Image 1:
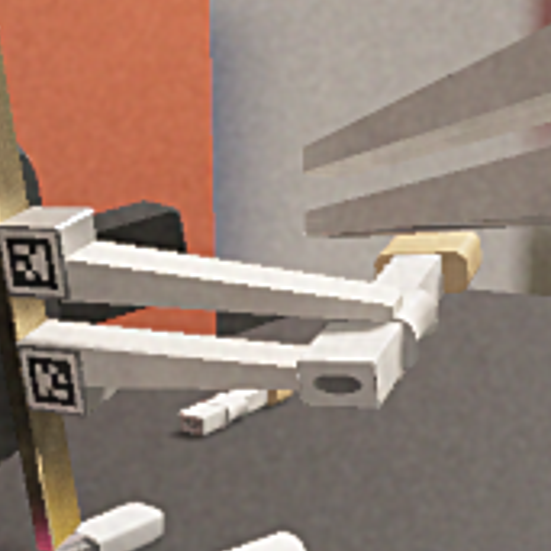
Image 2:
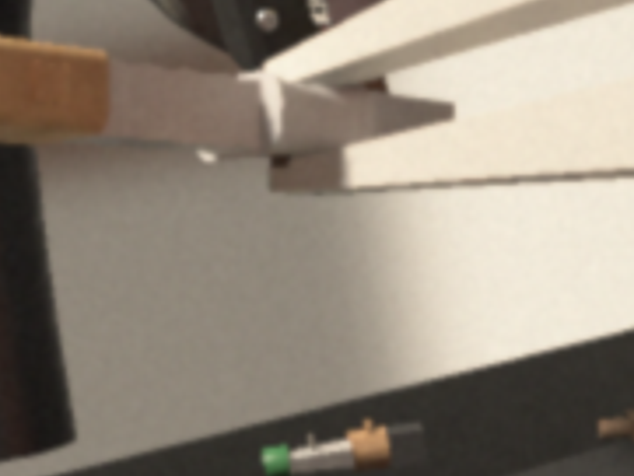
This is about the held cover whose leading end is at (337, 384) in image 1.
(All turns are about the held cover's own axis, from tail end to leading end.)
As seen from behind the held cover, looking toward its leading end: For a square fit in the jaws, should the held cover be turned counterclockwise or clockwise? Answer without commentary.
Counterclockwise
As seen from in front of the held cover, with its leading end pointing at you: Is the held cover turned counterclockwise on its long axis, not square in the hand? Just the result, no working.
Yes
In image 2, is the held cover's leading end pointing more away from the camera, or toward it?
Away
